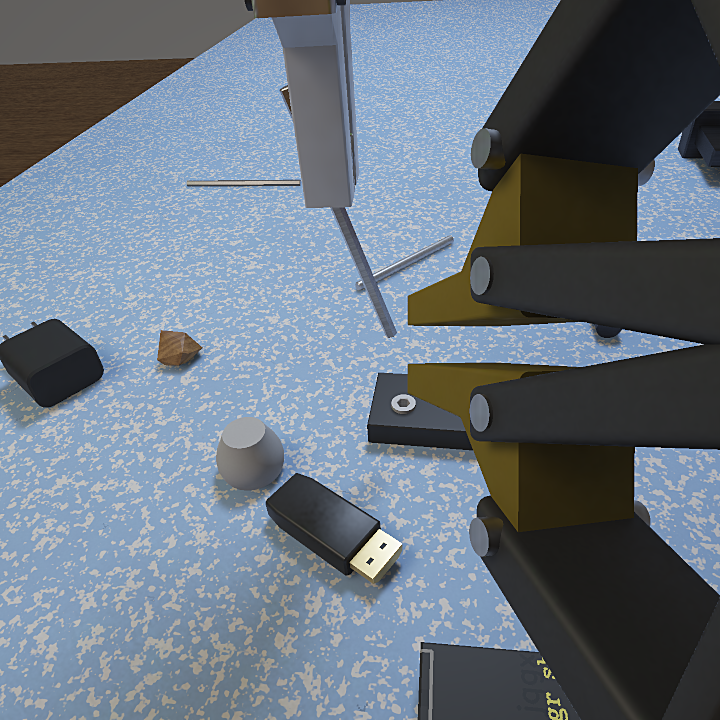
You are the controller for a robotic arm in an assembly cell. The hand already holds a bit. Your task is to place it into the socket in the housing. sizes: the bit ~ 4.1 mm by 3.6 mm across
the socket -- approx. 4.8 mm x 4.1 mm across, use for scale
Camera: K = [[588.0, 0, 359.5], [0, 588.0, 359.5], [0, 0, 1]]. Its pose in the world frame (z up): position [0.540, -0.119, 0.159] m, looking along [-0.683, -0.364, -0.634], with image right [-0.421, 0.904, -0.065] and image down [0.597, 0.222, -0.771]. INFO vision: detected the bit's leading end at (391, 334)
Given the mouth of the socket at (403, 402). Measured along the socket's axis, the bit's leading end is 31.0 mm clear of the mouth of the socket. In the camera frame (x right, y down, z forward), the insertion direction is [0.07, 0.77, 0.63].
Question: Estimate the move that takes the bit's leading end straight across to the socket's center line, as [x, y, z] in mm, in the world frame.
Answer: [-1.3, 3.1, 0.0]

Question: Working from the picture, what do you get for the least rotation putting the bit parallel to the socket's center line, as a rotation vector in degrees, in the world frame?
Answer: [-16, -5, 0]

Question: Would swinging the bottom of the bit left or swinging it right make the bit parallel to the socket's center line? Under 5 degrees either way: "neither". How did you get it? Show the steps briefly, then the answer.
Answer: Bottom at (391, 334)
50 mm back along its center line: (333, 198)
If it were straight, that would be at (385, 190)
The difference has a component of 53.0 px left
At about 3.58 px/mm, that's 53.0 / 3.58 = 14.8 mm
Its upper end leans asin(14.8 / 50) = 17° that way, so its bottom points right
Answer: Left

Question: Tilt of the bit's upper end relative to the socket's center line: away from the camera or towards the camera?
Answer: Away

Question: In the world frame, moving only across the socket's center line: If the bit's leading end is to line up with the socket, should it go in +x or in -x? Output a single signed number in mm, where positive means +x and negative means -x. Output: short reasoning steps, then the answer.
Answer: Move right ≈ 3.4 mm, along [-0.40, 0.92, 0.00]
Move away from the camera ≈ -0.1 mm, along [-0.92, -0.40, 0.00]
x: 3.4 × -0.4 + -0.1 × -0.92 = -1.3 mm
Answer: -1.3

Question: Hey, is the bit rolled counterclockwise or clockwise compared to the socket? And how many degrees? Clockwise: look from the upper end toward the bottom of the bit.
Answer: Can't tell exactly from this view: somewhere between 9 degrees clockwise and 21 degrees counterclockwise. I'd look again from closer, or from another side.
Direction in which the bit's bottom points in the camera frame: [0.36, 0.74, 0.56]
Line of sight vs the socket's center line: 46 degrees
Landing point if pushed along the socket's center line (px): (394, 402)
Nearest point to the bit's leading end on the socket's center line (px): (401, 334)
